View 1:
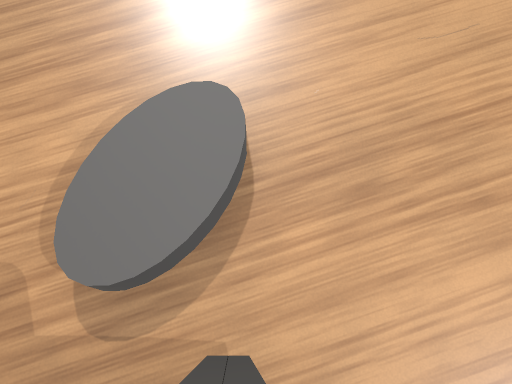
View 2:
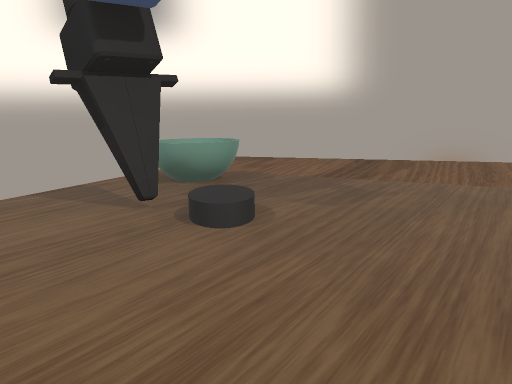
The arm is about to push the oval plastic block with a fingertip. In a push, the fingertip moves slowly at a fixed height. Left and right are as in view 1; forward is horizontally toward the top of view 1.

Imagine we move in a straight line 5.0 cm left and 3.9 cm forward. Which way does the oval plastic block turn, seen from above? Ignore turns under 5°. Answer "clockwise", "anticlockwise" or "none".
clockwise
